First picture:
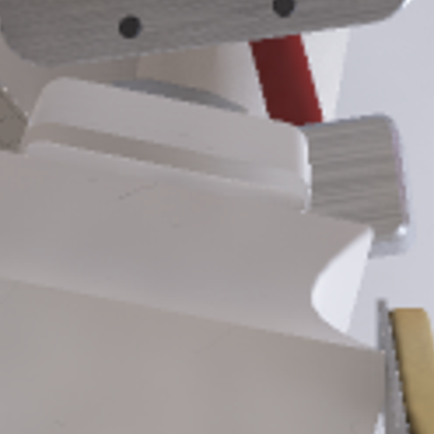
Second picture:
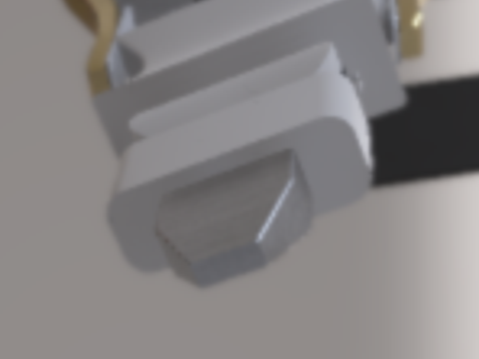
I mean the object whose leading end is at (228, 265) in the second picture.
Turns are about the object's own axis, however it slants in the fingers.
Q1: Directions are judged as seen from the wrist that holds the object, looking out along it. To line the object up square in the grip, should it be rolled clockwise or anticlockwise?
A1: anticlockwise
